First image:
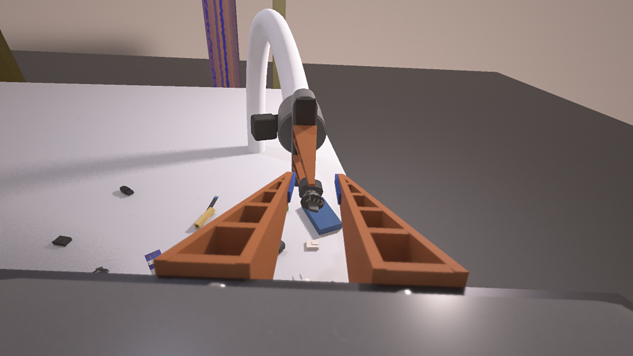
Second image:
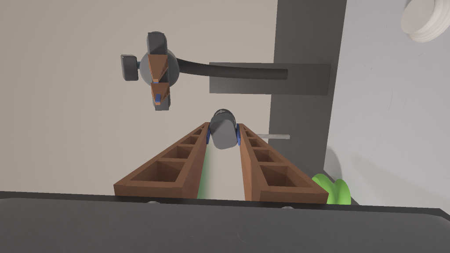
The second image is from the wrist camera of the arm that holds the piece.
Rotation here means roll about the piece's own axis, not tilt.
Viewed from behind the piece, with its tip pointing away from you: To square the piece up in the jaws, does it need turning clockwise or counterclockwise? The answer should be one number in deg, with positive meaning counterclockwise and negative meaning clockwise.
-17

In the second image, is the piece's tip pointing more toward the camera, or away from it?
away

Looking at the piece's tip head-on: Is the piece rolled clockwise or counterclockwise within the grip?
clockwise

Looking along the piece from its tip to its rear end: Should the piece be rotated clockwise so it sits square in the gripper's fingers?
no
